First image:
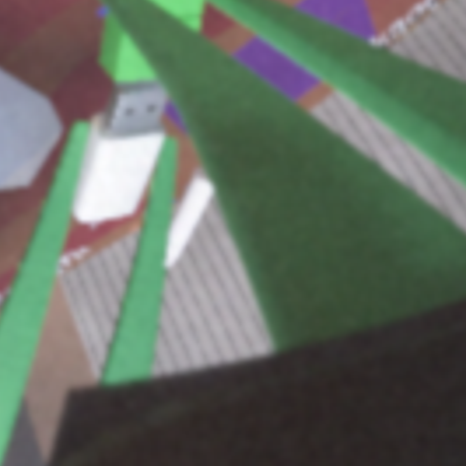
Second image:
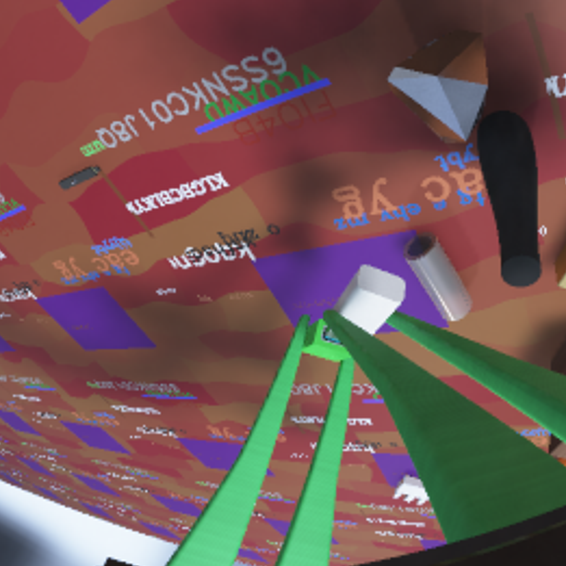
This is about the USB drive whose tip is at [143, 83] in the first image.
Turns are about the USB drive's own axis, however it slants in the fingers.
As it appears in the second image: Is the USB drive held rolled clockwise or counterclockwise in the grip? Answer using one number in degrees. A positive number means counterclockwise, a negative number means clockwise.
-24

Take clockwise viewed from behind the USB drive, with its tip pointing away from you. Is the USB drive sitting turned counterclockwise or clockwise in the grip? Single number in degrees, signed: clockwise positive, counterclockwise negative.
24

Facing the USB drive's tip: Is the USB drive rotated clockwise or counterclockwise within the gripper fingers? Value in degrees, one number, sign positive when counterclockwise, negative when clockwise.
24

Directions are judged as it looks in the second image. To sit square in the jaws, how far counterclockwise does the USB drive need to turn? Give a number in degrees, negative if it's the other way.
24
